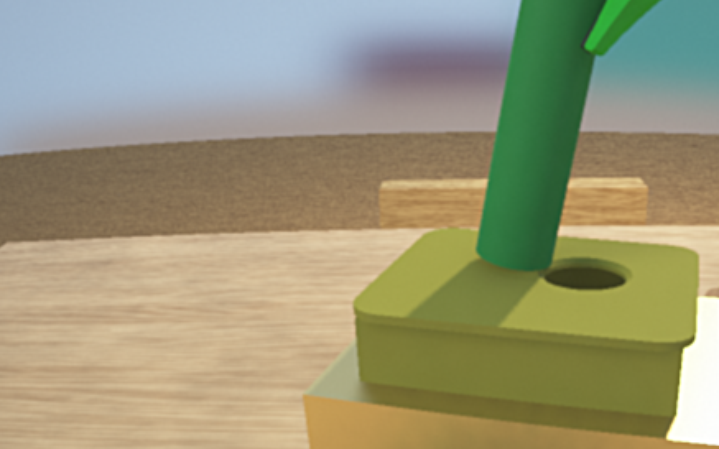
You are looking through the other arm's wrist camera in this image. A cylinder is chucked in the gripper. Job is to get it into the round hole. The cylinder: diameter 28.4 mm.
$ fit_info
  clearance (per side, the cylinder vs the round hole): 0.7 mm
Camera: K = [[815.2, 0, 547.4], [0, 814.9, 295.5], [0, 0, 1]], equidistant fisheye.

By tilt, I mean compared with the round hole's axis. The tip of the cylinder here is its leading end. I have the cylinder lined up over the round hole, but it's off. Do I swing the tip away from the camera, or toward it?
Toward the camera.
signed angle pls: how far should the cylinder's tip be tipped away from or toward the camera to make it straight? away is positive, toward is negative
-2°
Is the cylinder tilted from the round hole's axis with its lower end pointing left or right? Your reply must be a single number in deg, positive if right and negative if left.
-10
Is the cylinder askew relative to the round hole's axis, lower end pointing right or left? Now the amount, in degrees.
Left, 10°
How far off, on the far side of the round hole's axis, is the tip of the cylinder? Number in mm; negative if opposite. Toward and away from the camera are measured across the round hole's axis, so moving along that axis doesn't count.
+10
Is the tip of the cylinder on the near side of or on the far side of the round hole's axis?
Far side
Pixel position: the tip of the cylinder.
(513, 255)
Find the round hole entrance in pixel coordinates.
(585, 273)
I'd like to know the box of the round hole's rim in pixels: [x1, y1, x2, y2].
[543, 259, 626, 288]
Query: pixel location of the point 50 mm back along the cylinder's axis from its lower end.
(539, 122)
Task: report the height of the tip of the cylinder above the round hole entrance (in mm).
3 mm
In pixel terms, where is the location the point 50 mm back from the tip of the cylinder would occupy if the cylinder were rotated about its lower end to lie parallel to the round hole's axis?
(515, 119)
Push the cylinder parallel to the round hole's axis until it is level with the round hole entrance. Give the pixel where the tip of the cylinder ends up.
(513, 261)
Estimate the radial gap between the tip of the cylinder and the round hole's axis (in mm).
28 mm
